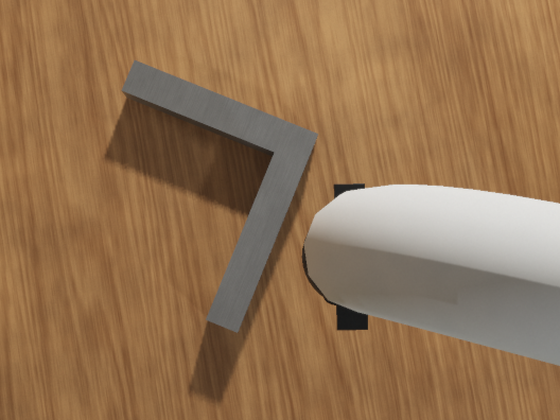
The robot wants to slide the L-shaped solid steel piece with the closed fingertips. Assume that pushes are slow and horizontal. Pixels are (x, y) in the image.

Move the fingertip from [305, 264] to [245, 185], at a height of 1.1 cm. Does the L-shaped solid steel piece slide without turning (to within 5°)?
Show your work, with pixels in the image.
In the image, it goes mostly up.
The center of mass is at [237, 175].
The push's line passes through the center of mass.
Pushing up, through the center of mass, slides it with almost no turn.
Answer: Yes.
